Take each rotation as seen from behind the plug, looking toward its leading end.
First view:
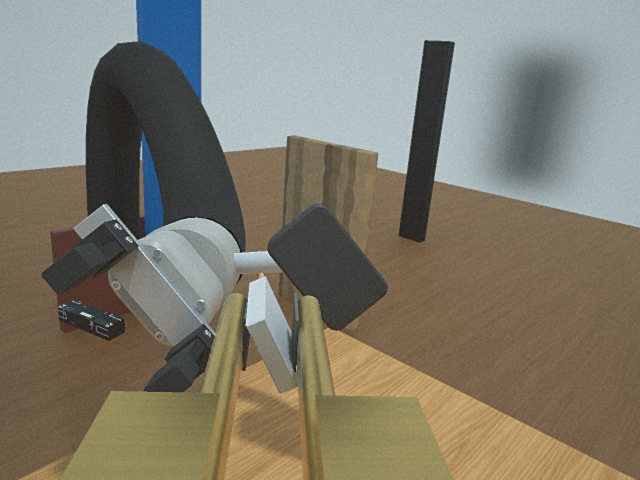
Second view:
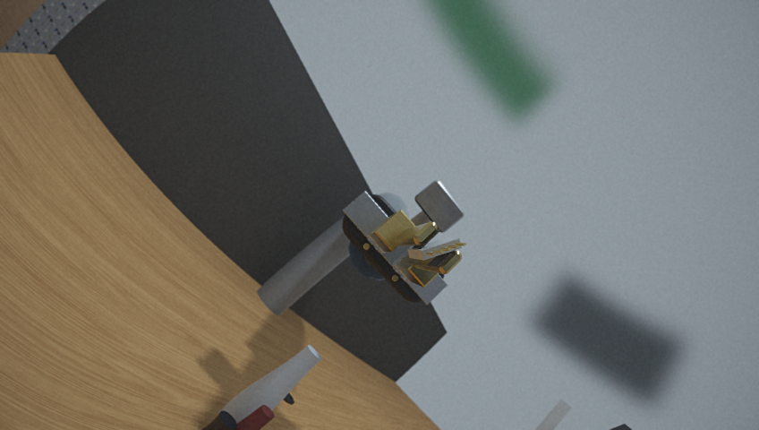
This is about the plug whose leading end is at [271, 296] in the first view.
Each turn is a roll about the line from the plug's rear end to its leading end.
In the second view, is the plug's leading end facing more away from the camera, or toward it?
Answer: toward

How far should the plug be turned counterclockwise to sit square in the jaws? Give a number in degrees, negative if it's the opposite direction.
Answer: -26
